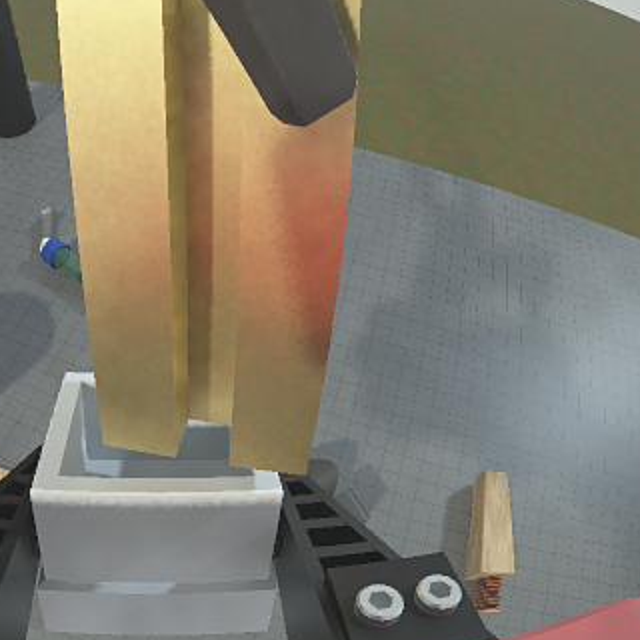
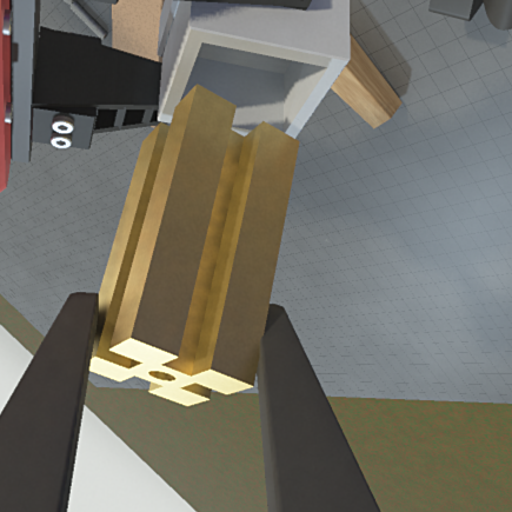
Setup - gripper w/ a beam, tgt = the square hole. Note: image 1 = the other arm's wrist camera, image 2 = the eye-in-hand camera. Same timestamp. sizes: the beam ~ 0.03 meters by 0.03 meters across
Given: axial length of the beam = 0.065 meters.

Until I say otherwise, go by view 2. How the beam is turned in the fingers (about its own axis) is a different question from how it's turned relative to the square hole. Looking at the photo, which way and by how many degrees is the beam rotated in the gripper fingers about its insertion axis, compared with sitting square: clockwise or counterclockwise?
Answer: clockwise, 26°
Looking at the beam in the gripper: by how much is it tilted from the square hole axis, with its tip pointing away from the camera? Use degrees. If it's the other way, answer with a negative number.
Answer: 5
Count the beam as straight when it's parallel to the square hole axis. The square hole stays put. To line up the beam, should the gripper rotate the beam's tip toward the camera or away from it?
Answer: Rotate the tip 5° toward the camera.
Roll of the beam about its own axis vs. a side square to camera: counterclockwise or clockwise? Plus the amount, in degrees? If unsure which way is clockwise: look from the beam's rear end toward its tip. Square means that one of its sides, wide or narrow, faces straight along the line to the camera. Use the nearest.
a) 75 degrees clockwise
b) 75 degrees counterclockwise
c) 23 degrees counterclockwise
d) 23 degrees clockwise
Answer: d
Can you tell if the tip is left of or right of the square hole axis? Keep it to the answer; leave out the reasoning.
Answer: Left
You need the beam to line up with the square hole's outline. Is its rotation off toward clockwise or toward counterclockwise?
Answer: It's off toward clockwise.
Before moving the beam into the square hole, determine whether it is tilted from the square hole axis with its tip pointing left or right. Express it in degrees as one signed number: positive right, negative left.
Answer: 9
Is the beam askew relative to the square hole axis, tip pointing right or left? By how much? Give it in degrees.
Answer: Right, 9 degrees
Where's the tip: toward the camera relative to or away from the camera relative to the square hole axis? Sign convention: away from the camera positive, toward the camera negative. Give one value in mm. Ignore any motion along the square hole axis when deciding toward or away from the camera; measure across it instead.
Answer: 9.1
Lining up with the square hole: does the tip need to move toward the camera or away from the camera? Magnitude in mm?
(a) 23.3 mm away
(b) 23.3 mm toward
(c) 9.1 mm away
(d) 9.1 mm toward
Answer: d
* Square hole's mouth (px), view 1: (156, 423)
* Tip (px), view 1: (220, 395)
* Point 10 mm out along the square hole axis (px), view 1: (156, 374)
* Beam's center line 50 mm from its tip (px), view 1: (226, 79)
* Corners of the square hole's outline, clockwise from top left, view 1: (81, 380), (232, 380), (255, 476), (58, 476)
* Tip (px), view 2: (218, 141)
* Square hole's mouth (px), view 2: (246, 93)
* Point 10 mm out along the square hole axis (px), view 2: (245, 128)
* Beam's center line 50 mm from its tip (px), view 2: (176, 316)
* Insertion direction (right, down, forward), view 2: [0.06, -0.95, 0.31]
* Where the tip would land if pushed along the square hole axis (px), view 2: (219, 114)
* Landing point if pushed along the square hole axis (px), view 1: (218, 436)
